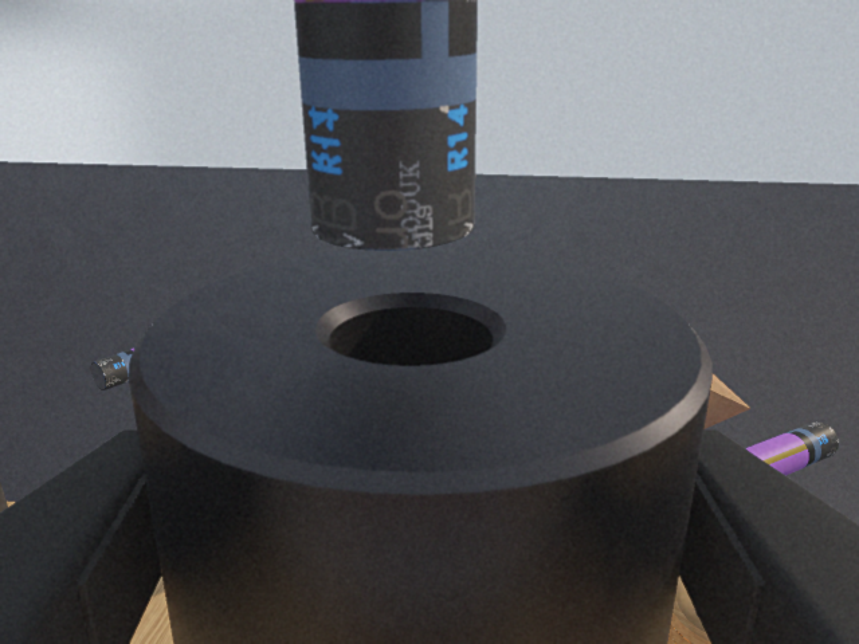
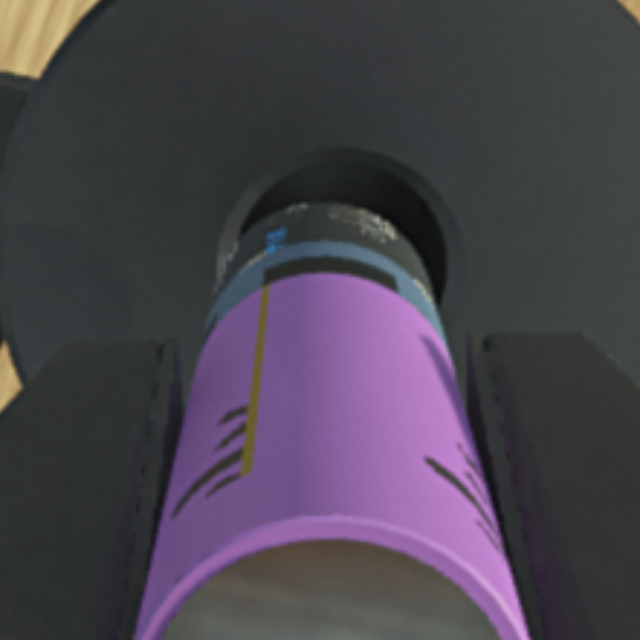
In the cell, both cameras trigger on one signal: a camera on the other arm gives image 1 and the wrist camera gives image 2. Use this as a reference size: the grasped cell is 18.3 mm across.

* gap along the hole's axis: 12.1 mm
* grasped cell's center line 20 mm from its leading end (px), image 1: x=387, y=37
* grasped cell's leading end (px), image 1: x=393, y=227
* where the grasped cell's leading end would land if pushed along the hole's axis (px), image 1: x=394, y=327
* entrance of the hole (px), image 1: x=411, y=325
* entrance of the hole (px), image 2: x=341, y=269
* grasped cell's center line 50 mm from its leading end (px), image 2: x=328, y=568
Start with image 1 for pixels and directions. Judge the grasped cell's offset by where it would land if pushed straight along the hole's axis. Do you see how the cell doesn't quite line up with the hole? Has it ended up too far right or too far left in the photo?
It's ended up too far left.
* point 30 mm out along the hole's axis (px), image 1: x=409, y=58
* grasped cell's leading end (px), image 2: x=322, y=308
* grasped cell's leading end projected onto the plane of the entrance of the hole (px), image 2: x=318, y=273
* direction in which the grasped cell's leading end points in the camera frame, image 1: [0.02, 0.91, 0.40]
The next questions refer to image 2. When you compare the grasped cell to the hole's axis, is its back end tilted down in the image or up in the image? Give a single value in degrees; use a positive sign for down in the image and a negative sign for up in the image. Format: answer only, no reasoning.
1
